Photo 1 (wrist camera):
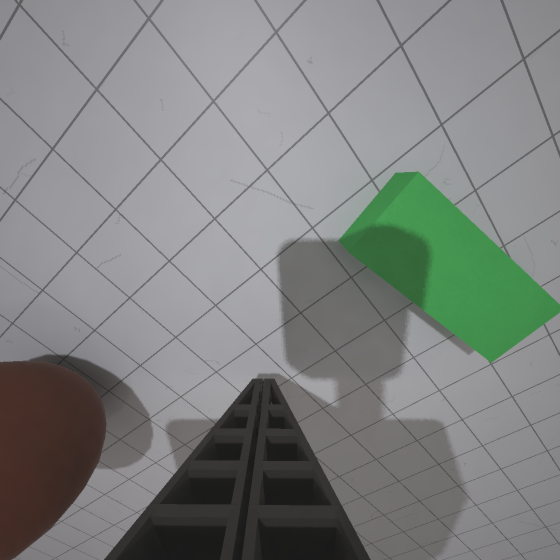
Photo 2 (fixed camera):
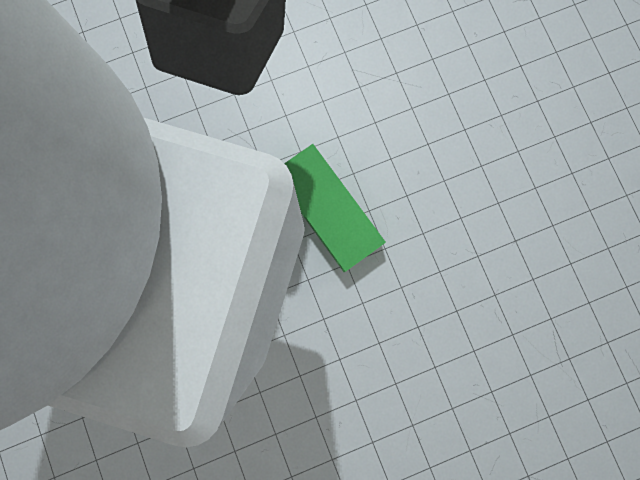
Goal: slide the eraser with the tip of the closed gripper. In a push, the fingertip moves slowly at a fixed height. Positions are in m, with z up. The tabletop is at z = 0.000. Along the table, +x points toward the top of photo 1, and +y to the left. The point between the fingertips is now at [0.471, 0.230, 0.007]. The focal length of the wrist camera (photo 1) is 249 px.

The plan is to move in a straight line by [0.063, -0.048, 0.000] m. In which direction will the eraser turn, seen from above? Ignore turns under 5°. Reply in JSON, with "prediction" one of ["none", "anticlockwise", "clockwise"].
{"prediction": "clockwise"}
